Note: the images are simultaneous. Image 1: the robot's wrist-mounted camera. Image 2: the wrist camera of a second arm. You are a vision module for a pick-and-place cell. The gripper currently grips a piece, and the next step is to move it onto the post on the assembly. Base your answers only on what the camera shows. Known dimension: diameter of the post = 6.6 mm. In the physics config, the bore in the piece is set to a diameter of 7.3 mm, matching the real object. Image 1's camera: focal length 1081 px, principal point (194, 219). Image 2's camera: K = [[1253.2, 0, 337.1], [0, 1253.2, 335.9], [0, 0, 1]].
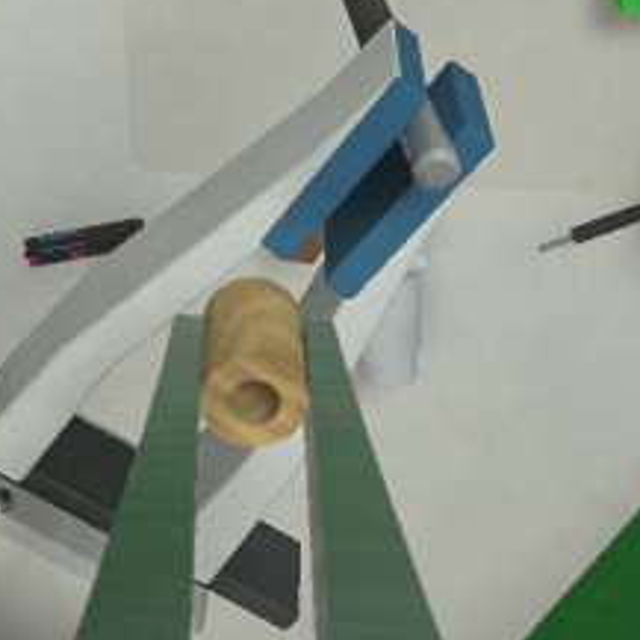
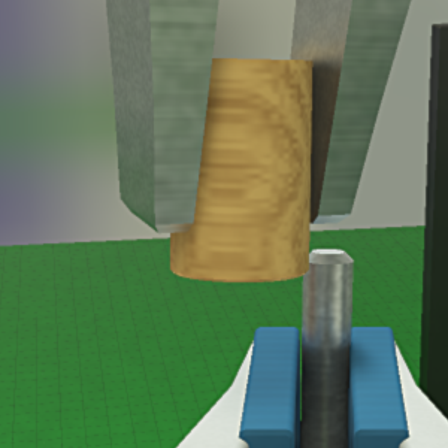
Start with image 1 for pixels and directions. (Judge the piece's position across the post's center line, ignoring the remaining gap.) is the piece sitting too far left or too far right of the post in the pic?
too far left
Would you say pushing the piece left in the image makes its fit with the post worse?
Yes
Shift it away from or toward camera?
Toward
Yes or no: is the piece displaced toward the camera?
No
